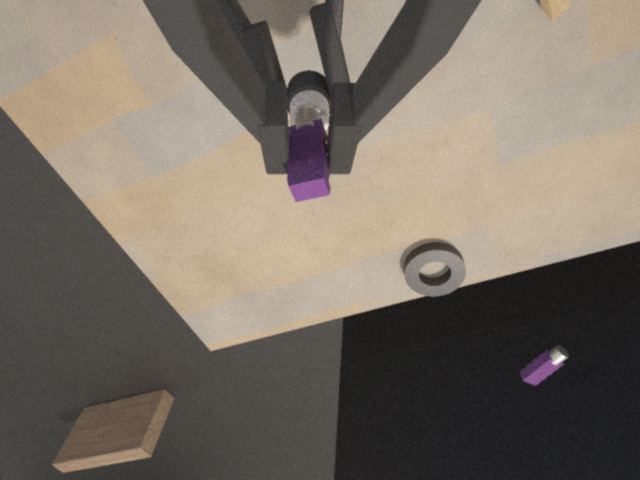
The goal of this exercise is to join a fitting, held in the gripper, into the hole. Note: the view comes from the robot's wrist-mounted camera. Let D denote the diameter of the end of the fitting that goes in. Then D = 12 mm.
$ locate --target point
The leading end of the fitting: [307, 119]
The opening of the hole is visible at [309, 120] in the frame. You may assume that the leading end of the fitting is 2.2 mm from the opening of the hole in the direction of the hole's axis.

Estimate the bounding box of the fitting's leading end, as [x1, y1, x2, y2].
[294, 107, 320, 129]
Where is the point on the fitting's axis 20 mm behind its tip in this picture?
[308, 149]
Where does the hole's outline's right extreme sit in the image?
[325, 120]
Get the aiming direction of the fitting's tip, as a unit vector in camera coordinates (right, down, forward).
[-0.03, -0.78, 0.62]
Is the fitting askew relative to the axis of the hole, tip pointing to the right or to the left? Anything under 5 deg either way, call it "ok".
ok
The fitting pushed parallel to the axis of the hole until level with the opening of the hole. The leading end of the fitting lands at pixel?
[307, 115]
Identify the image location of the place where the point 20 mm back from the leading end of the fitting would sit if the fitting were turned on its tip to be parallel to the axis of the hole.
[308, 149]
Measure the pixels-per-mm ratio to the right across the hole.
2.3
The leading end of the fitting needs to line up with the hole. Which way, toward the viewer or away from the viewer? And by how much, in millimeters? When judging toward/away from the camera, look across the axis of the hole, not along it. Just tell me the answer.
2.5 mm away
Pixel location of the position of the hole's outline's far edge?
[309, 133]
